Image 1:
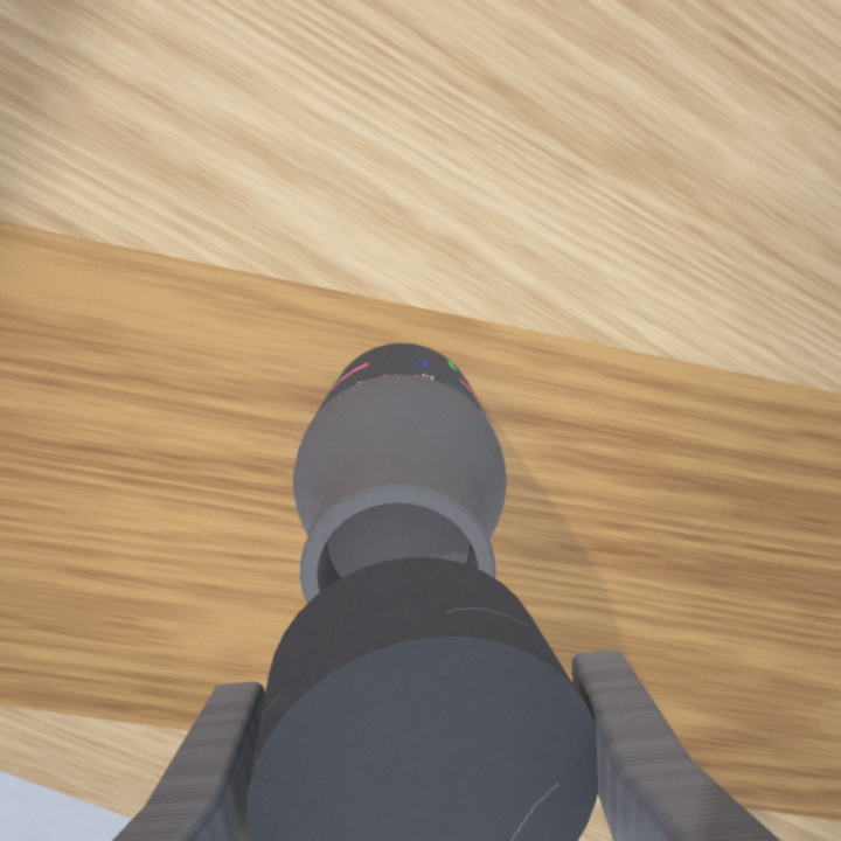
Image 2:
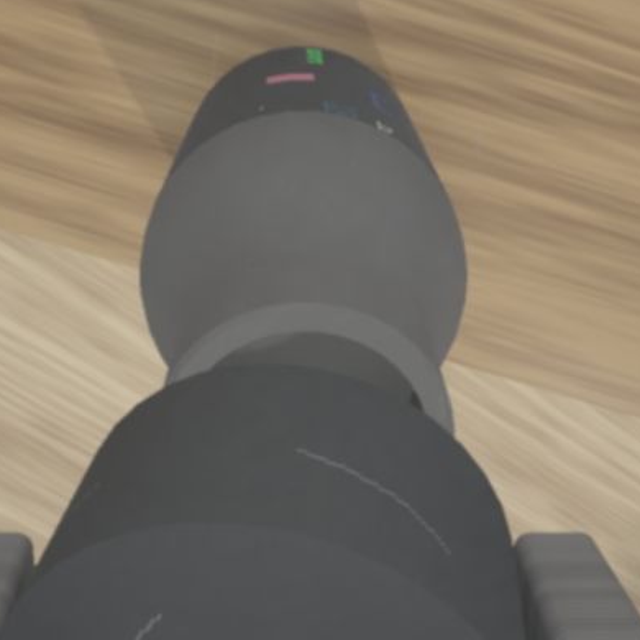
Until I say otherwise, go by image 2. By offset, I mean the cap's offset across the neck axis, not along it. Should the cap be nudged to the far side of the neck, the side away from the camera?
Yes

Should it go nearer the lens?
No

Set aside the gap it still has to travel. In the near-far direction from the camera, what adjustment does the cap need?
Move it farther from the camera.

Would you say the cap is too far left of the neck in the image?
Yes

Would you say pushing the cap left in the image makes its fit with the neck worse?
Yes

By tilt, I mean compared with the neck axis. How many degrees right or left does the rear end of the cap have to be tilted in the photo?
7° right.

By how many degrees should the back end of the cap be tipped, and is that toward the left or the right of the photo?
7°, toward the right.

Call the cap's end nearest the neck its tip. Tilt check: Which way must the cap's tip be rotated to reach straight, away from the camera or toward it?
The tip must be rotated 2° away from the camera.

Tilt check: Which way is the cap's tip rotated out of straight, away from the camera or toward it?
The tip is rotated 2° toward the camera.

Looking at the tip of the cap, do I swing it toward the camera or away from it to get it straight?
Away
